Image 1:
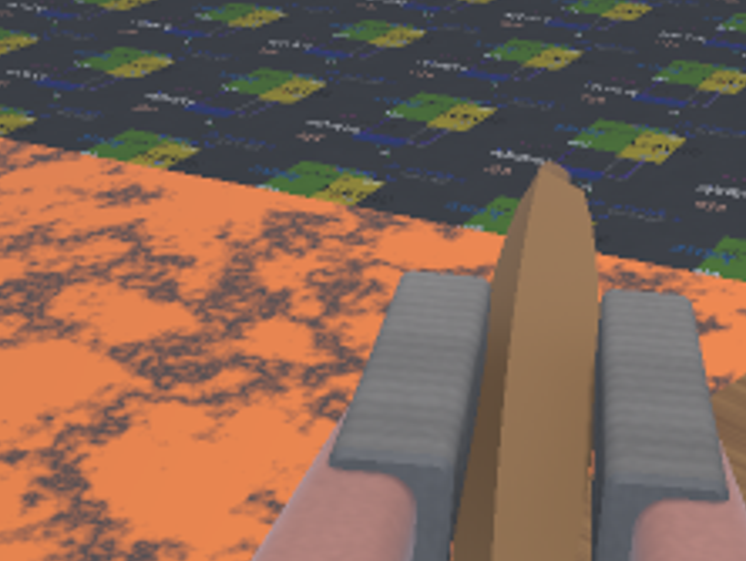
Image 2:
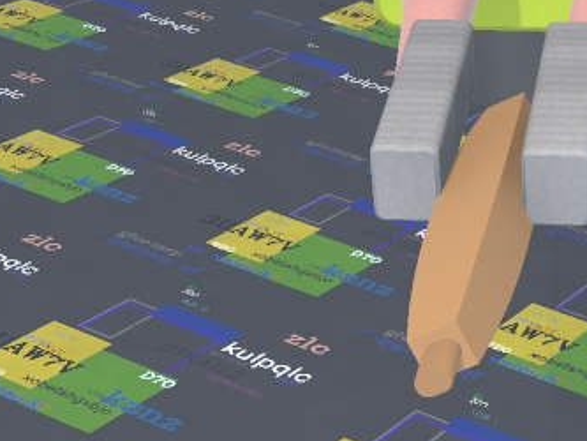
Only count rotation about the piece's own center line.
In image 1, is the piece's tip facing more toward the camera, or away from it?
Away
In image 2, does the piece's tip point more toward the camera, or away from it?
Toward
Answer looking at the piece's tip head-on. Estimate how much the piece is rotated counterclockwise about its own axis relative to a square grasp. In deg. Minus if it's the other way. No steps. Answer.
25
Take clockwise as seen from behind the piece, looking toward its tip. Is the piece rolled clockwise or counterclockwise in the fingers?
Clockwise
